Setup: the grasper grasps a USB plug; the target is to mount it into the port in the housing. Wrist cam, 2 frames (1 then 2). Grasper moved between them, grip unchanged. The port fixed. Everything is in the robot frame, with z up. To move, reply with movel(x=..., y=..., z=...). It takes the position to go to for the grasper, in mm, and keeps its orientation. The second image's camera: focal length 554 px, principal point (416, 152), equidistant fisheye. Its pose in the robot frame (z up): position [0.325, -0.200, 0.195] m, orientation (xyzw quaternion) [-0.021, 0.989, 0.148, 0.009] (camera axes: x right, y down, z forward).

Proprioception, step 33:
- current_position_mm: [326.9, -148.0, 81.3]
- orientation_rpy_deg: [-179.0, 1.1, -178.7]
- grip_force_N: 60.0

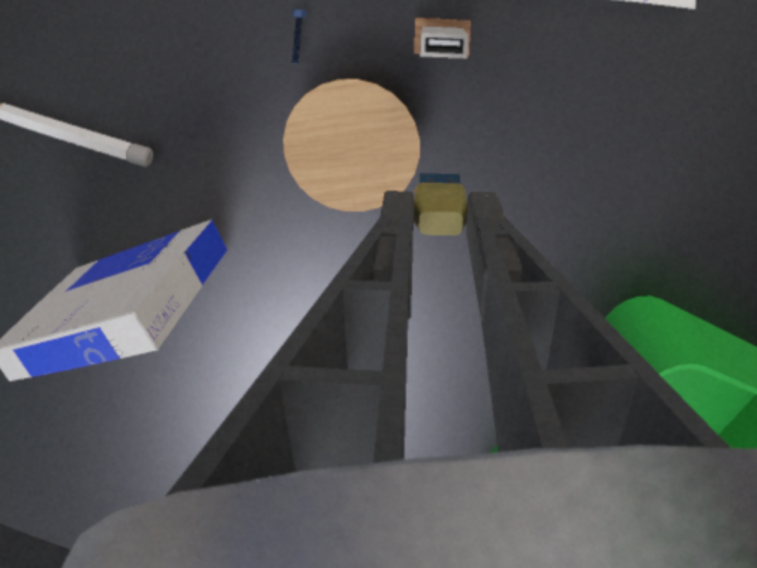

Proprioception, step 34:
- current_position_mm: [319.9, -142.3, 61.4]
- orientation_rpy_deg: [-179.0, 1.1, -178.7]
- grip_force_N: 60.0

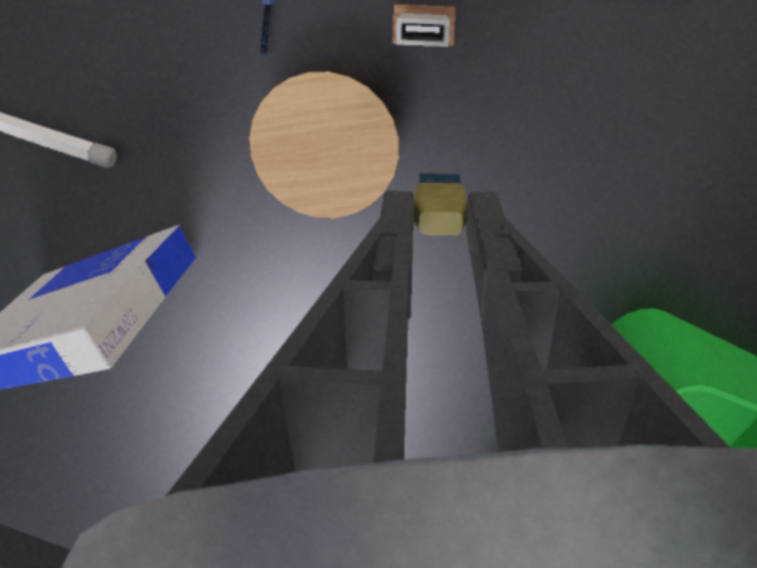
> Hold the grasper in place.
movel(x=319.9, y=-142.3, z=61.4)
